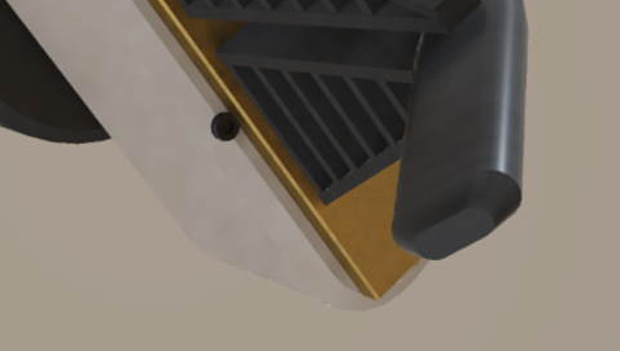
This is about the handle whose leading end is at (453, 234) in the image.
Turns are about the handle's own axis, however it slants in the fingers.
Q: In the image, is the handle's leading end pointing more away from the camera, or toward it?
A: Toward
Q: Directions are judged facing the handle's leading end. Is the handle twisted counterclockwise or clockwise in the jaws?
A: Counterclockwise
